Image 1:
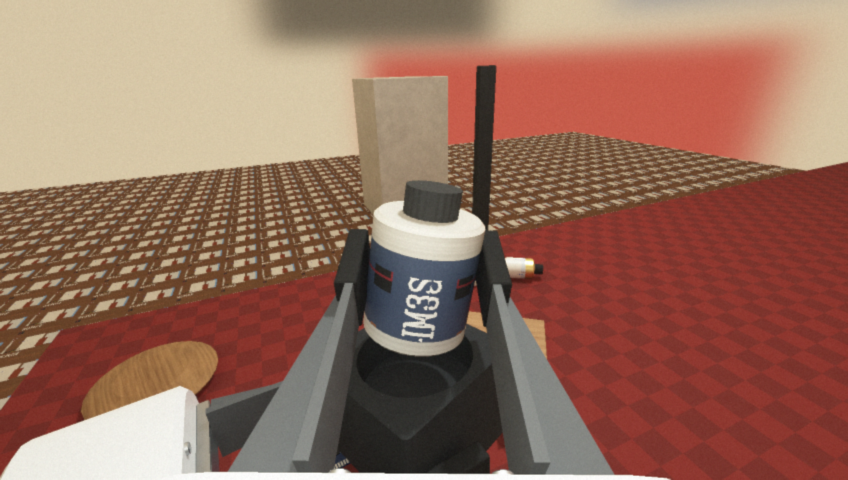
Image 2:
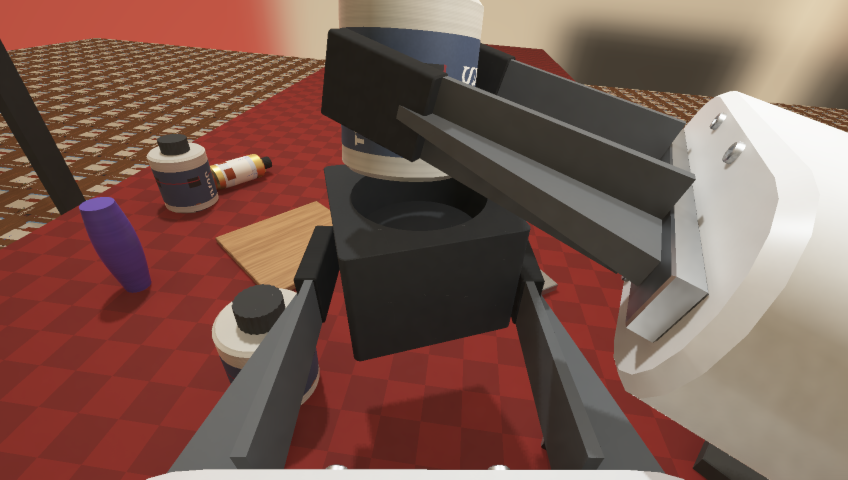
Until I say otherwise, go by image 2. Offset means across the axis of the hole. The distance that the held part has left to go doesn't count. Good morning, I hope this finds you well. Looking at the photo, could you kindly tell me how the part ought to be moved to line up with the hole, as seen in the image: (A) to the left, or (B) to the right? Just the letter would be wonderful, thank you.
B

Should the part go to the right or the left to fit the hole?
It should go to the right.

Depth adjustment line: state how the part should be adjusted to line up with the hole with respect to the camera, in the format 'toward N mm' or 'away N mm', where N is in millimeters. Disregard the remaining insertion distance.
toward 3.6 mm

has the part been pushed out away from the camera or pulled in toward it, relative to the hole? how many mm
pushed out away from the camera, 3.6 mm

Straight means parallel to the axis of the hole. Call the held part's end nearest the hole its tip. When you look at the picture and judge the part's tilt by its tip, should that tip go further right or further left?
The tip should go further right.

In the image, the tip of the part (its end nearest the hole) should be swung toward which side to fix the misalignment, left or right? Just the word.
right

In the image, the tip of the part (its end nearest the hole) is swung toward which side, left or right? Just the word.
left

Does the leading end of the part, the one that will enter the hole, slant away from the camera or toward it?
toward

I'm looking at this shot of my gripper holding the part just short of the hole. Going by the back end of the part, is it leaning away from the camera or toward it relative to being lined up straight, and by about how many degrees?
Away from the camera, 12°
